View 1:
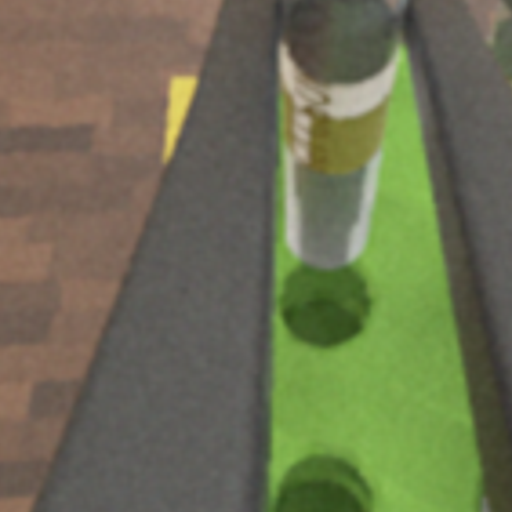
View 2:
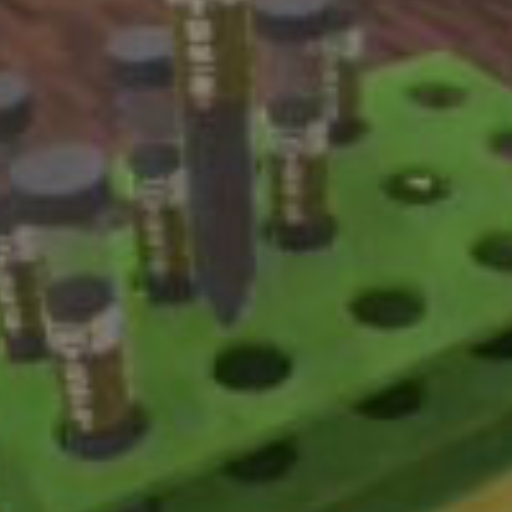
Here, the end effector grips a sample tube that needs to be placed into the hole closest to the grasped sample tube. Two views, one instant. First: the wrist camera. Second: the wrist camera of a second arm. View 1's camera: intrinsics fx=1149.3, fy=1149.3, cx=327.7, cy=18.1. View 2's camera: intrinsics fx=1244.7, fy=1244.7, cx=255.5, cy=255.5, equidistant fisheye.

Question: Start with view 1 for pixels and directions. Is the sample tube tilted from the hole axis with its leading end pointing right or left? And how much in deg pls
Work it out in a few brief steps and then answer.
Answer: Leading end at [324, 252]
50 mm back along its center line: [332, 142]
If it were straight, that would be at [327, 136]
The difference has a component of 5.4 px right
At about 6.77 px/mm, that's 5.4 / 6.77 = 0.8 mm
Its upper end leans asin(0.8 / 50) = 1° that way, so its leading end points left
=> left, 1°
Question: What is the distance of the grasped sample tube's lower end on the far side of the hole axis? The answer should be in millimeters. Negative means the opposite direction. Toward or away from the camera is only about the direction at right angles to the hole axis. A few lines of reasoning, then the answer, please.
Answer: View 1: leading end at [324, 252], hole at [324, 298]
View 2: leading end at [228, 325], hole at [251, 360]
Let g be the gap along the axis, d the offset away from view 1's camera, and s the offset to the right in view 1
s ≈ -0.3 mm
In view 1 it looks 8.4 mm out along the axis: 0.3 g + 0.95 d = 8.4
In view 2 it looks 7.6 mm out along the axis: 0.77 g - 0.3 d + 0.57 s = 7.6
Solving: g = 12.1 mm, d = 5.0 mm
=> +5.0
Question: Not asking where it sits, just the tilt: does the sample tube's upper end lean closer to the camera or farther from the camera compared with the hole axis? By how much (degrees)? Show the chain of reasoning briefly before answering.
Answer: If it were straight, the sample tube would be seen about 20° from end-on
It's seen about 18° from end-on
Its upper end leans 20 - 18 = 2° closer to the camera, so its leading end points farther from the camera
=> closer, 2°
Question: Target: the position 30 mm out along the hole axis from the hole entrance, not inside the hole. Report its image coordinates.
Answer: [326, 244]
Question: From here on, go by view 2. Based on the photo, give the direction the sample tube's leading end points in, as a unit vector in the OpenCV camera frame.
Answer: [0.04, 0.83, 0.56]
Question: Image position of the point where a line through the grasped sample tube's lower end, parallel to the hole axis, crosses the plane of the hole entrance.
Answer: [232, 369]
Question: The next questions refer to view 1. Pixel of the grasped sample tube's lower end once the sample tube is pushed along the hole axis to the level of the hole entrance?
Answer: [324, 273]
